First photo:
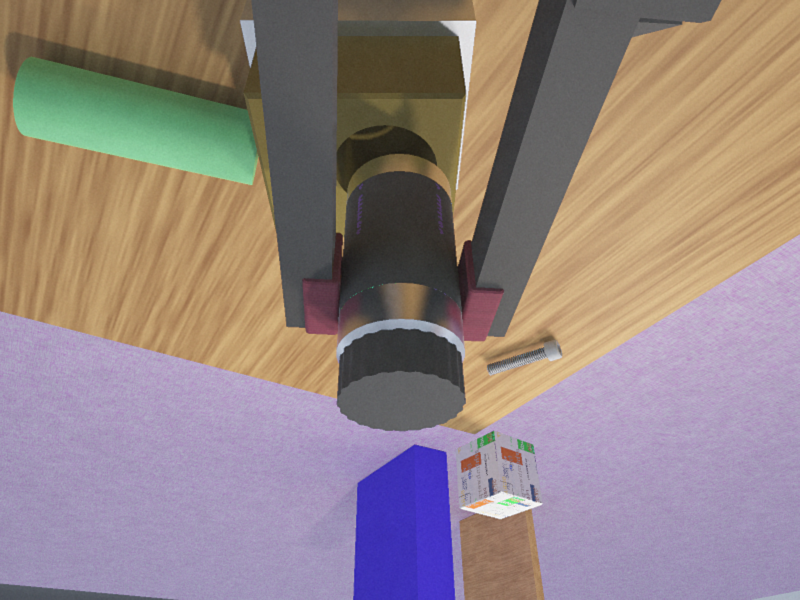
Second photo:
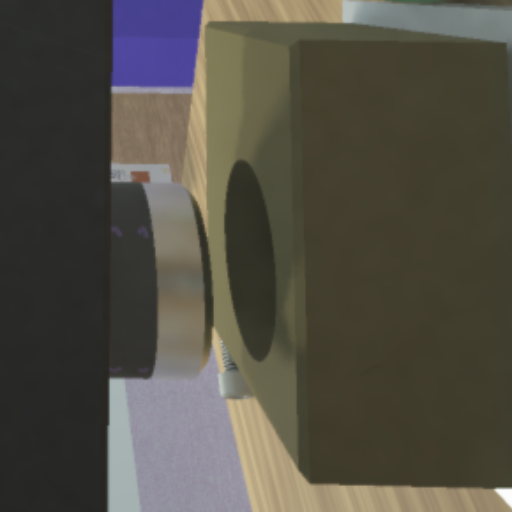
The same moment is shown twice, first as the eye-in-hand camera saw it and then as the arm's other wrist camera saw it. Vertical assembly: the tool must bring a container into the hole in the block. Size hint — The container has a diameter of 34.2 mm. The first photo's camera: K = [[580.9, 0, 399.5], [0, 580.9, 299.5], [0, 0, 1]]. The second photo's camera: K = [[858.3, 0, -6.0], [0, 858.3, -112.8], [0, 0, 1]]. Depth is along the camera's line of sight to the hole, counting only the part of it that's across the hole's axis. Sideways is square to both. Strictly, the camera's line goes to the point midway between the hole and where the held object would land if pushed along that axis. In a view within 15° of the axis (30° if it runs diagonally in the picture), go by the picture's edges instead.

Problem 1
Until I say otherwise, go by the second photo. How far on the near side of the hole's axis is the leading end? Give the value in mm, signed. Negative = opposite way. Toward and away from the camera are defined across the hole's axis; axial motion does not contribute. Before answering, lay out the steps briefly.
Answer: The second photo: leading end at (194,277), hole at (247,256)
The first photo: leading end at (398,191), hole at (385,168)
Let g be the gap along the axis, d the offset away from the second photo's camera, and s the offset downward in the second photo
s ≈ 3.9 mm
In the second photo it looks 10.1 mm out along the axis: 0.97 g + 0.25 d = 10.1
In the first photo it looks 7.3 mm out along the axis: 0.64 g + 0.73 d - 0.25 s = 7.3
Solving: g = 9.7 mm, d = 2.9 mm
Answer: -2.9
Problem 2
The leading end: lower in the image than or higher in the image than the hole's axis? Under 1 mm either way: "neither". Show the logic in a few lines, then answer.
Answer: Leading end at (194,277), hole at (247,256)
Gap along the axis ≈ 9.8 mm
Pushed straight in, it lands at (246,278)
Its miss has a component of 22.6 px toward the bottom of the picture
Scale that way ≈ 5.75 px/mm
Offset = 22.6 / 5.75 = 3.9 mm
Answer: lower
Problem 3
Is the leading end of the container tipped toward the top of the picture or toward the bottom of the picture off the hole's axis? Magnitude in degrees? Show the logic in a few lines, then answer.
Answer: Leading end at (194,277)
10 mm back along its center line: (142,276)
If it were straight, that would be at (142,276)
The difference has a component of 0.0 px toward the top of the picture
At about 5.73 px/mm, that's 0.0 / 5.73 = 0.0 mm
Its back end leans asin(0.0 / 10) = 0° that way
Answer: 0°
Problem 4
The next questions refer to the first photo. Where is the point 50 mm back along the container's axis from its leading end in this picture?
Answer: (400,312)
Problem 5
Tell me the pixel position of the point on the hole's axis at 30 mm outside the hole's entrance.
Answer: (384,232)
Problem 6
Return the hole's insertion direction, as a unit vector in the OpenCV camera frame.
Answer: [-0.01, -0.79, 0.61]
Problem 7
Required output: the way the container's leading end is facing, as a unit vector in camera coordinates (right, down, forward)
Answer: [-0.01, -0.79, 0.61]
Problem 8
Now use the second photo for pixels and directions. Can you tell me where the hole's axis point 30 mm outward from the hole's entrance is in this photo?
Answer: (89,253)
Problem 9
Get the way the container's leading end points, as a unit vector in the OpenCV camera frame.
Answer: [1.00, 0.01, -0.02]
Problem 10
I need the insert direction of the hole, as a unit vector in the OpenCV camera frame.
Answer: [1.00, 0.01, -0.02]
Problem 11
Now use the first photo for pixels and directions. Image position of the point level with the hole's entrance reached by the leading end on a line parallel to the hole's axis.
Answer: (398,172)
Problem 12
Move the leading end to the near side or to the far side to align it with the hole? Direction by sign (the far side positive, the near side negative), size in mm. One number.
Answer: -1.4
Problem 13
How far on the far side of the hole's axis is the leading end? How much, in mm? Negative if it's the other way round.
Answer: +1.4
